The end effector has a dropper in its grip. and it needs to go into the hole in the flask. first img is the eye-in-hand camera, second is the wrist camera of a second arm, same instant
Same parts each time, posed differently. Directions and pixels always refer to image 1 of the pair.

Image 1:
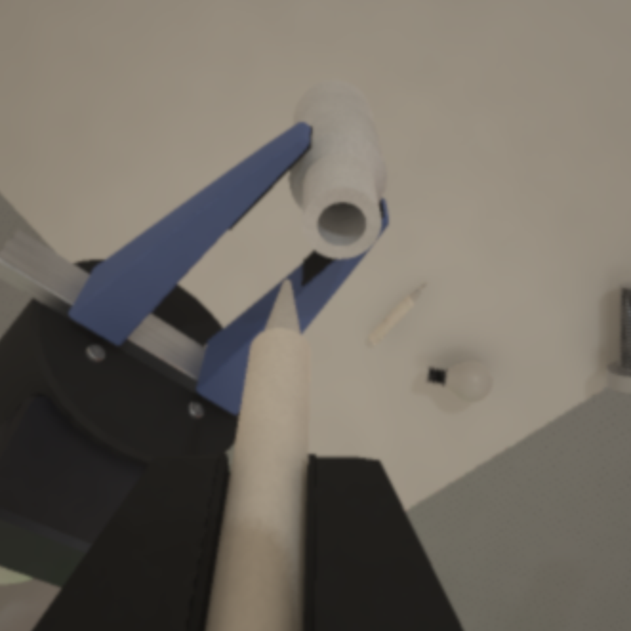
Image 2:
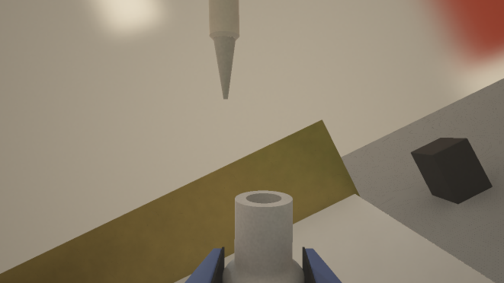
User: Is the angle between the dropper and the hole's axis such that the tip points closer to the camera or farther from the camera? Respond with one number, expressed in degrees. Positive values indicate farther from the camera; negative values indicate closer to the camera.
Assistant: 1.4

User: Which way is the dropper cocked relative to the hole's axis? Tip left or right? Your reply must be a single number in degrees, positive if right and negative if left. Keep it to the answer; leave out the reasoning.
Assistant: 0.8

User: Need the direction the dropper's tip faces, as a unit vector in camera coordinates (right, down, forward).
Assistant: [-0.01, -0.62, 0.79]

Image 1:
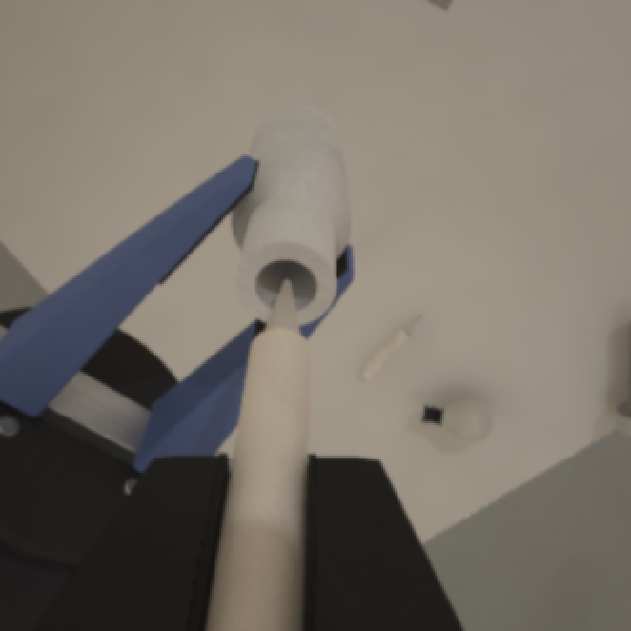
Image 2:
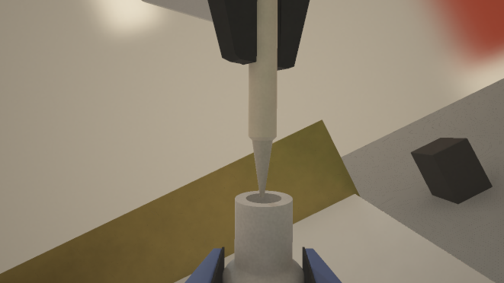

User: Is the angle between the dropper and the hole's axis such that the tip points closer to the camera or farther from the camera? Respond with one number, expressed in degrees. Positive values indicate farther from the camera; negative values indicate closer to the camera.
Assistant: -0.4

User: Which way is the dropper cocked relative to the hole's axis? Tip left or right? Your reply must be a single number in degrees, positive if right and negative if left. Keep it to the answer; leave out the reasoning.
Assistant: 0.2

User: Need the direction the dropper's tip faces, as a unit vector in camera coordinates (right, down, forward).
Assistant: [-0.01, -0.62, 0.79]

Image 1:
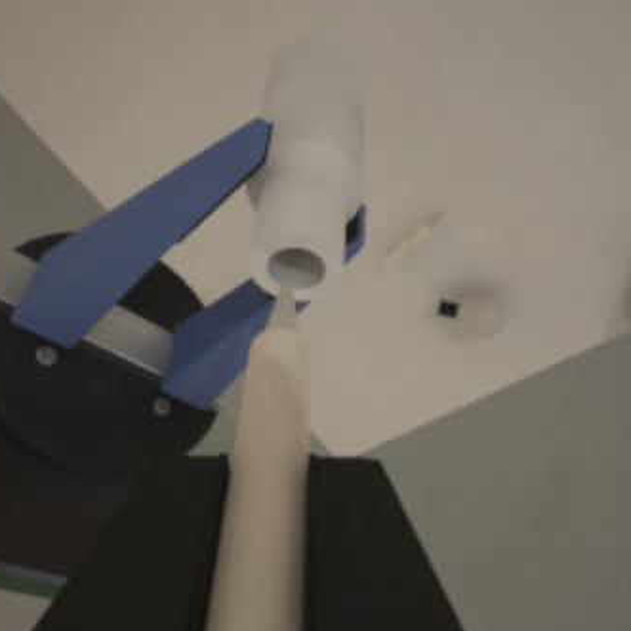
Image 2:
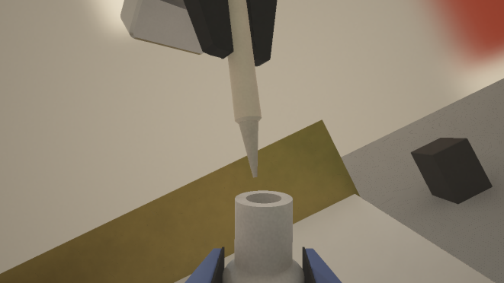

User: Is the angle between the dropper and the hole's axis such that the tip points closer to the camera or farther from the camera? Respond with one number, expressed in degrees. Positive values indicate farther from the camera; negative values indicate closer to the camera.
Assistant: 14.4

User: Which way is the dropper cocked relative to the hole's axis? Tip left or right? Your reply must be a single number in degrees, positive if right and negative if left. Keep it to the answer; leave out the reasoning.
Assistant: -1.0

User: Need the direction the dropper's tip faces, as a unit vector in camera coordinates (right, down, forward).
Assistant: [-0.01, -0.62, 0.79]

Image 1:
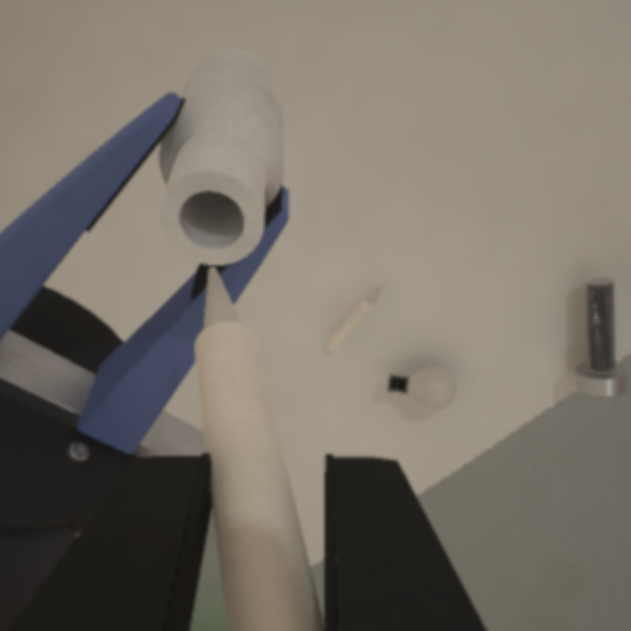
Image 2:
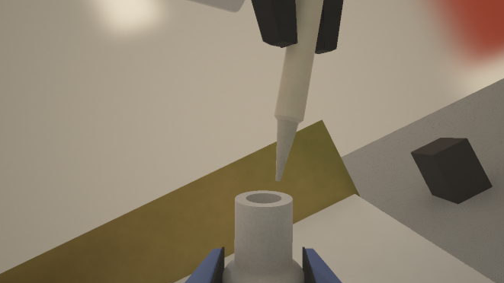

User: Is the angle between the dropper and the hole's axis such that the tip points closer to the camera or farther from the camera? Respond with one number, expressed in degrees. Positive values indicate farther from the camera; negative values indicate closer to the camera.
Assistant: -0.5

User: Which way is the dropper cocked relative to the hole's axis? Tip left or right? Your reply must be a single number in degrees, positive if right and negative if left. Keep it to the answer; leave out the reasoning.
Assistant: -11.0

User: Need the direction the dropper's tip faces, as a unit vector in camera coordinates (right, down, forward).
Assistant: [-0.25, -0.66, 0.71]

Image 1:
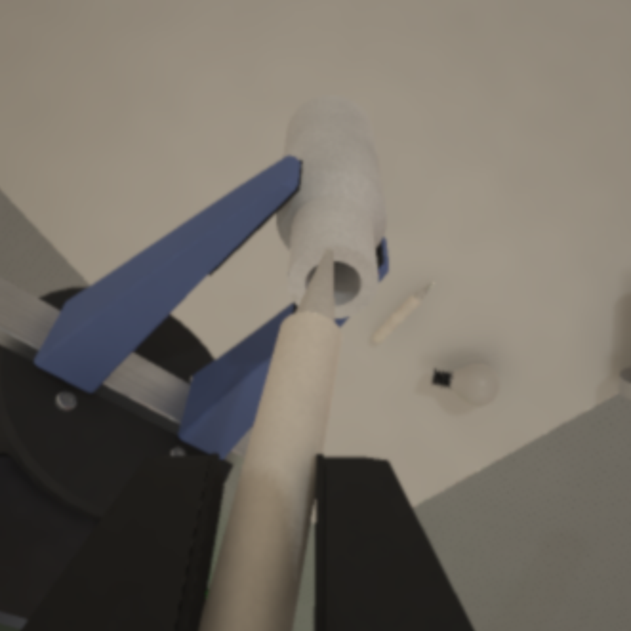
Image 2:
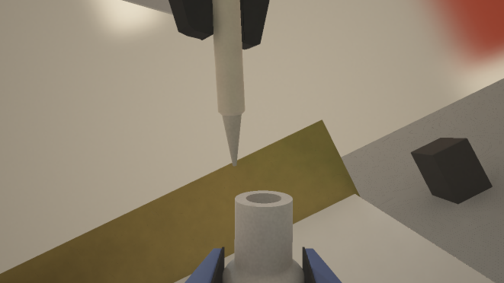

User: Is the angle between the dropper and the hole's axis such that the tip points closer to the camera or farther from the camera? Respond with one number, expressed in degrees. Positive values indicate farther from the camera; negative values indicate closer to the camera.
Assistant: -5.0

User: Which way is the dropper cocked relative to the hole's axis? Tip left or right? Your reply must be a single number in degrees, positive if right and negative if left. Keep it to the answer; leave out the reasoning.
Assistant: 8.6

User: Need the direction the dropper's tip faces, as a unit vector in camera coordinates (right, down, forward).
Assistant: [0.14, -0.73, 0.67]

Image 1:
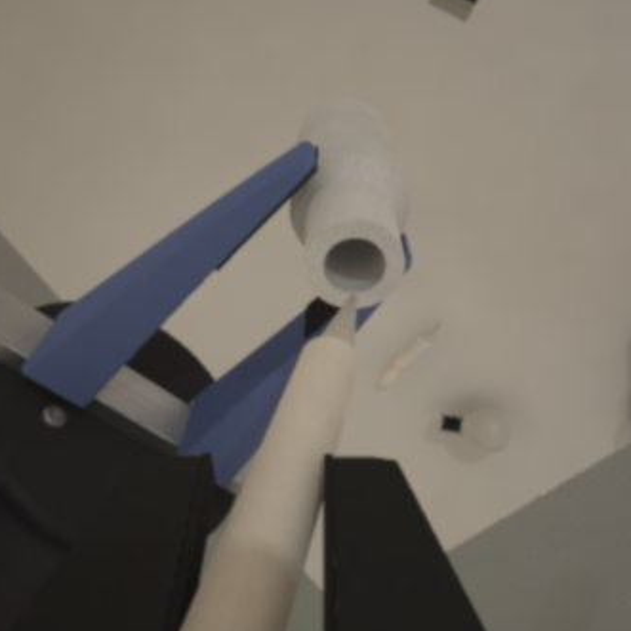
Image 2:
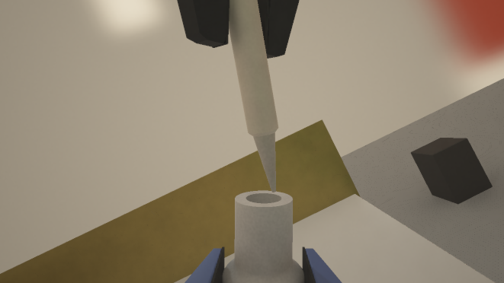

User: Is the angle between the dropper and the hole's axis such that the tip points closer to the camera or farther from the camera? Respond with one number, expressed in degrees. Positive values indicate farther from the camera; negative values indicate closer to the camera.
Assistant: 2.5

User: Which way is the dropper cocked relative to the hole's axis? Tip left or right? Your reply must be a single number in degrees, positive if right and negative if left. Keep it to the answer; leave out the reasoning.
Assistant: 12.9

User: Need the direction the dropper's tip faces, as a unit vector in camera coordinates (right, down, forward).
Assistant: [0.22, -0.56, 0.80]
